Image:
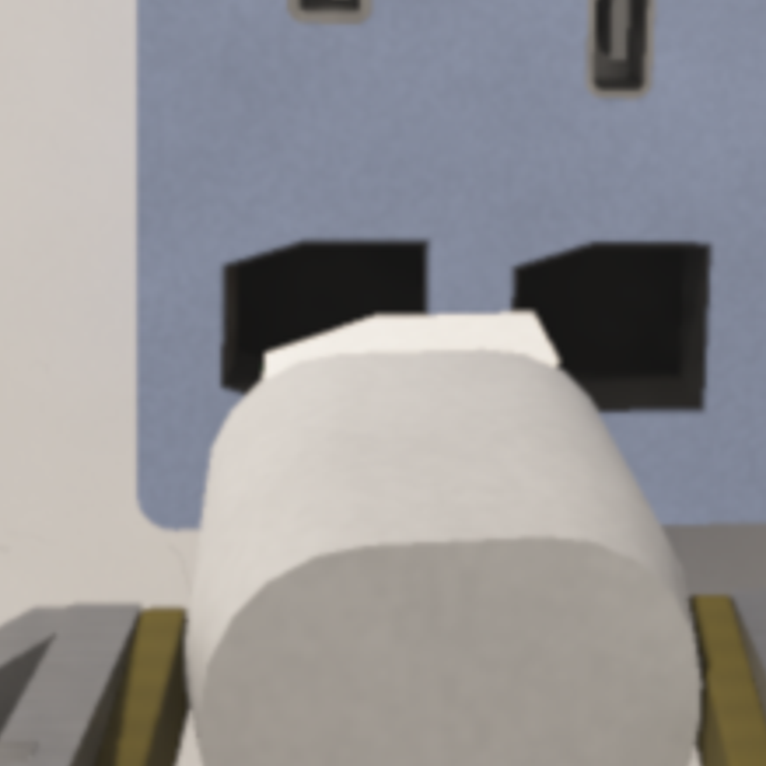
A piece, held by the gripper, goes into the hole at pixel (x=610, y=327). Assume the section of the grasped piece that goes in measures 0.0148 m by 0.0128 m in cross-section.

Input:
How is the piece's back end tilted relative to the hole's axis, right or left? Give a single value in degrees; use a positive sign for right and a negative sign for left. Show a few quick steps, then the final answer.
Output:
Tip at (400, 426)
30 mm back along its center line: (444, 653)
If it were straight, that would be at (410, 655)
The difference has a component of 34.3 px right
At about 25.05 px/mm, that's 34.3 / 25.05 = 1.4 mm
Its back end leans asin(1.4 / 30) = 3° that way, so its tip points left
Final answer: 3

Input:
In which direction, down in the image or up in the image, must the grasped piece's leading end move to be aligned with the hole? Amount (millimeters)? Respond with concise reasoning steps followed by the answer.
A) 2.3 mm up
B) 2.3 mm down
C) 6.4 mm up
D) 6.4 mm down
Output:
Tip at (400, 426), hole at (610, 327)
Gap along the axis ≈ 44.8 mm
Pushed straight in, it lands at (393, 256)
Its miss has a component of 77.2 px up in the image
Scale that way ≈ 11.98 px/mm
Offset = 77.2 / 11.98 = 6.4 mm
Final answer: D

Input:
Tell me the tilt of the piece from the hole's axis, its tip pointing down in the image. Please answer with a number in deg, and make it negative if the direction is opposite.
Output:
0
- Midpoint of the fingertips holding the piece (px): (440, 646)
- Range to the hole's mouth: 15.0 cm
